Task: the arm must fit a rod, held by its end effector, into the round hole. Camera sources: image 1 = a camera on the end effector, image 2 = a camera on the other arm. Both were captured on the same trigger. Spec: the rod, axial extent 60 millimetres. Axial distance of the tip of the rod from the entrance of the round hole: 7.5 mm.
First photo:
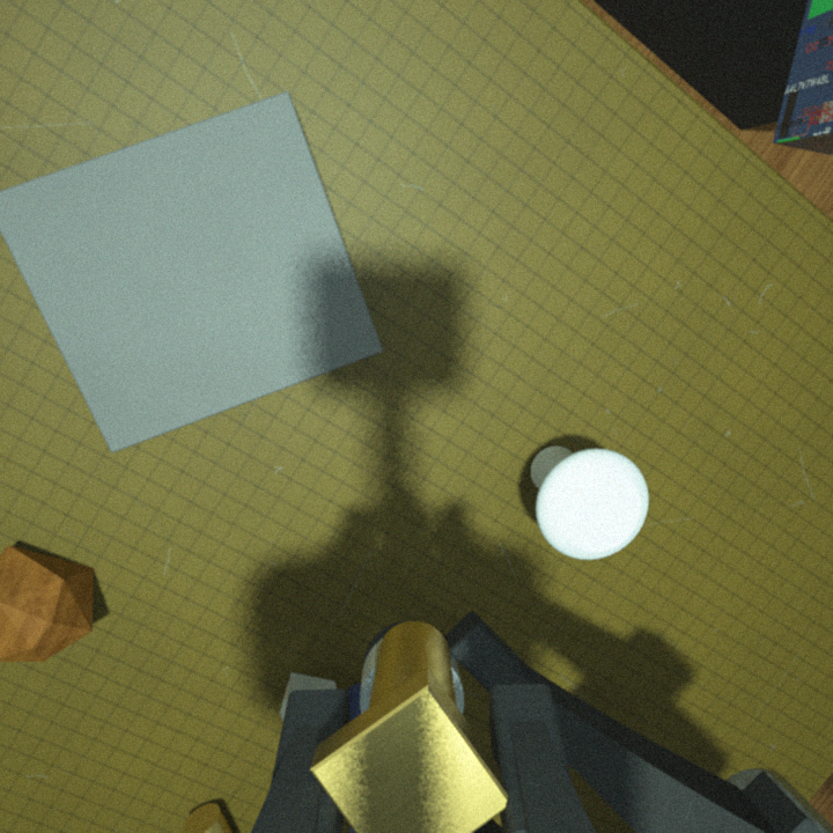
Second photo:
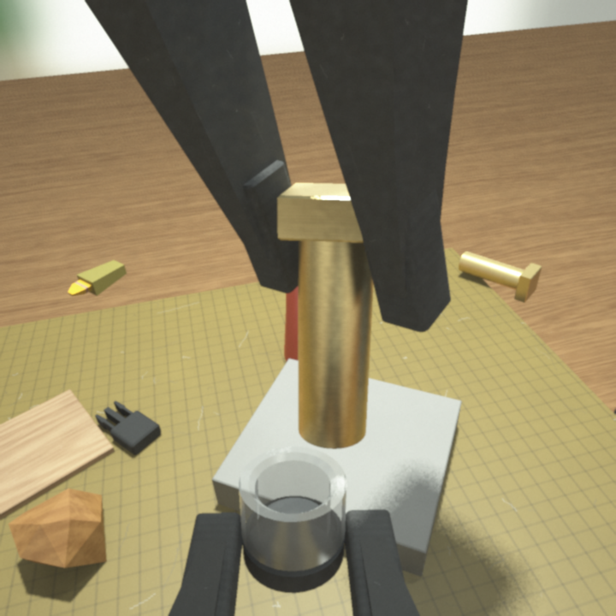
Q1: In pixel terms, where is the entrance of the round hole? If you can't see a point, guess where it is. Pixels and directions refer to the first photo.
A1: x=412, y=701
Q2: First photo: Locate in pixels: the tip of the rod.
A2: x=413, y=657
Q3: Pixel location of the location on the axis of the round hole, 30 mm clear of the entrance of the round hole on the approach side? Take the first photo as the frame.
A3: x=416, y=766
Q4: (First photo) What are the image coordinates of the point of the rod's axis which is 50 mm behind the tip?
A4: x=412, y=757
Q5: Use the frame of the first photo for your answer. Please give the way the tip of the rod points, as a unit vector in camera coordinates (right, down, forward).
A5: [0.00, 0.00, 1.00]
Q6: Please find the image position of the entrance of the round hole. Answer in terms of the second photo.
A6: x=292, y=480
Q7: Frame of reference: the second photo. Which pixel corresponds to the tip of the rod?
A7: x=332, y=429
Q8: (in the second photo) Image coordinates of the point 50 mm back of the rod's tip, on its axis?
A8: x=337, y=234
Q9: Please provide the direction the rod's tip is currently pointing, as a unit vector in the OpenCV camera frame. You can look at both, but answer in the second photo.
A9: [-0.01, 0.94, 0.34]
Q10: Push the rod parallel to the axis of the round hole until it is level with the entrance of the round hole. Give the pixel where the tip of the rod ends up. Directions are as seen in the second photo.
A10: x=331, y=452
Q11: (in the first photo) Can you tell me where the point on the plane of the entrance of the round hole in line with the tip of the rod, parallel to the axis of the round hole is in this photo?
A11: x=412, y=645
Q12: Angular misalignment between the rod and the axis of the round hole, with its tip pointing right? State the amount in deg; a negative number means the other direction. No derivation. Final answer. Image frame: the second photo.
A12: 0
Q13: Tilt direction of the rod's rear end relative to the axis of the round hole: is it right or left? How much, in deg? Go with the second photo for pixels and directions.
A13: 0°
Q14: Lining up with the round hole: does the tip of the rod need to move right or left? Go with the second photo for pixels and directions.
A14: left
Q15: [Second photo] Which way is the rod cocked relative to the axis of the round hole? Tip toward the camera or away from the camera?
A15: toward
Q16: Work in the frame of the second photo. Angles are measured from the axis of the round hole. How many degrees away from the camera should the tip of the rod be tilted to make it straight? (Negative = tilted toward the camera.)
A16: 4°
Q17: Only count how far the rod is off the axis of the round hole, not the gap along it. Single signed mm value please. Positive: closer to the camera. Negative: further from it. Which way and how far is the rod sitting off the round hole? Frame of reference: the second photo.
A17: -10.5
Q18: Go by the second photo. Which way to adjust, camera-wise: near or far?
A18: Near.
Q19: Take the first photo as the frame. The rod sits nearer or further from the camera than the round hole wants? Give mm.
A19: Nearer, 14.2 mm.
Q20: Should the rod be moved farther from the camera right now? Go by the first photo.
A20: Yes
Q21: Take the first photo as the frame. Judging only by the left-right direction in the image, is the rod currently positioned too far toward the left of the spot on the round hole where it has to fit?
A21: No
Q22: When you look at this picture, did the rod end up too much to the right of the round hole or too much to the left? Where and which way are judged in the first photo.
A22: right
